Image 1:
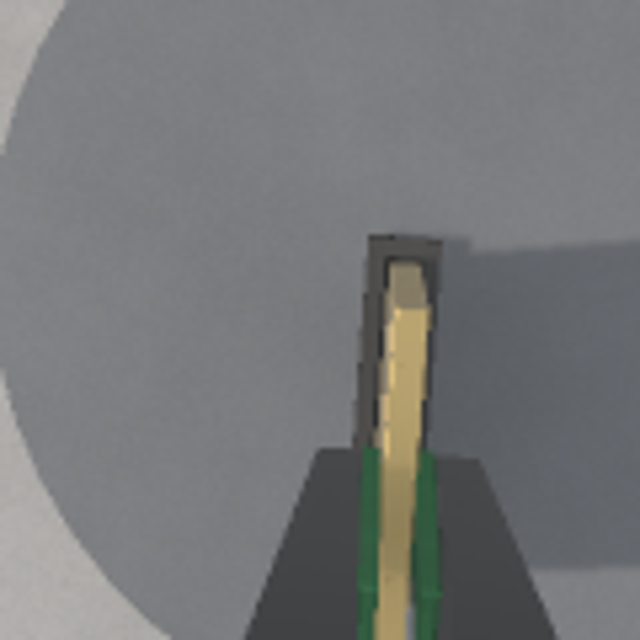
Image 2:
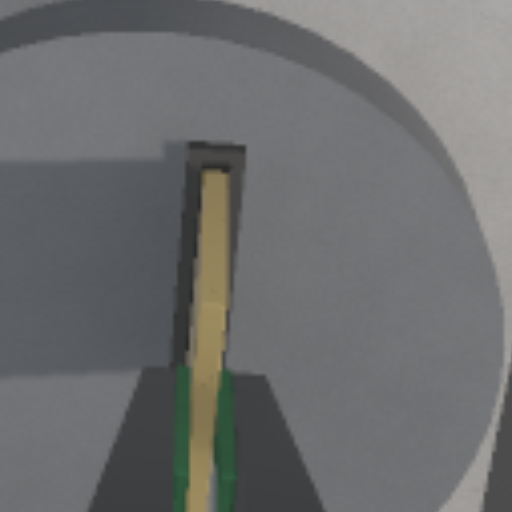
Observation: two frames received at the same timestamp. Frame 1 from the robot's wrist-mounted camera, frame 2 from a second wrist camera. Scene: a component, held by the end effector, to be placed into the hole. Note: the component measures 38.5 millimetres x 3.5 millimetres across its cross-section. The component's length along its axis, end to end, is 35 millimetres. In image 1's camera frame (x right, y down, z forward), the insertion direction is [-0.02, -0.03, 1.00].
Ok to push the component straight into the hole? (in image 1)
Yes. It's lined up and straight, so push it straight in.
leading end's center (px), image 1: (392, 424)
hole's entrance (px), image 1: (391, 422)
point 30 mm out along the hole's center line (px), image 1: (395, 488)
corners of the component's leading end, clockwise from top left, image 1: (390, 262), (419, 264), (394, 586), (365, 584)
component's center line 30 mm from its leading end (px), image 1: (396, 488)
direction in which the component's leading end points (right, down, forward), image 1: [-0.02, -0.02, 1.00]
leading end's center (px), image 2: (205, 280)
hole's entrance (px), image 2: (206, 275)
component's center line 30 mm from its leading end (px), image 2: (202, 402)
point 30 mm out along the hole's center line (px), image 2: (203, 394)
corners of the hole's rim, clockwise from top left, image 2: (201, 162), (231, 164), (210, 380), (182, 378)
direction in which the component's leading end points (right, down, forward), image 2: [0.02, -0.41, 0.91]
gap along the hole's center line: 1 mm
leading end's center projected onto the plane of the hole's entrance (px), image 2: (205, 275)
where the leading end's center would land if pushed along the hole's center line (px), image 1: (392, 422)
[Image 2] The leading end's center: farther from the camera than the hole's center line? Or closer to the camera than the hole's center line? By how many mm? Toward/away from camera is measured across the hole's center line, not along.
0 mm
